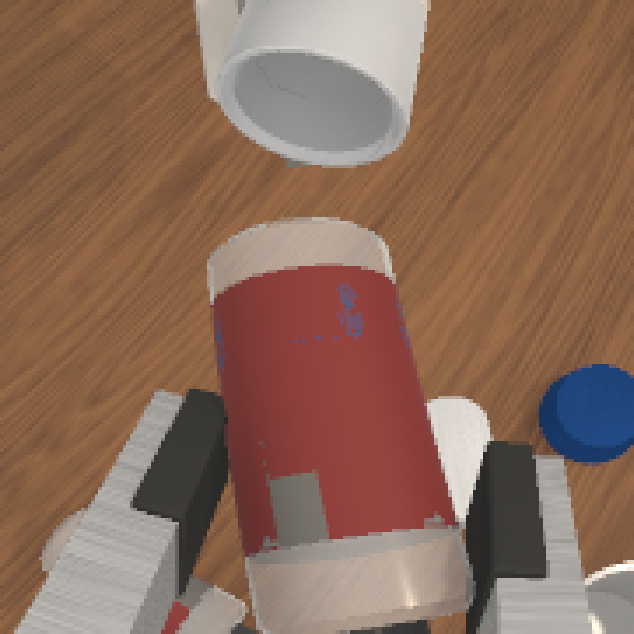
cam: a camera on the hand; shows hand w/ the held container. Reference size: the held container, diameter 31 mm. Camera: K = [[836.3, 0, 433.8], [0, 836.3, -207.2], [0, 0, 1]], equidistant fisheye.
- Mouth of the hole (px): (309, 112)
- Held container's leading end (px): (296, 254)
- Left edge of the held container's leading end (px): (218, 255)
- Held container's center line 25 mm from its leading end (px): (319, 386)
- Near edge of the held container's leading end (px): (305, 217)
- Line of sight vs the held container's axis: 64 deg
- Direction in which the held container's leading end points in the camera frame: [-0.23, -0.53, 0.81]
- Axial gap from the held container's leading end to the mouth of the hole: 31.2 mm
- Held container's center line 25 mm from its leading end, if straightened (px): (264, 383)
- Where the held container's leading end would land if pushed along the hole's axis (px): (331, 116)
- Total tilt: 20 deg
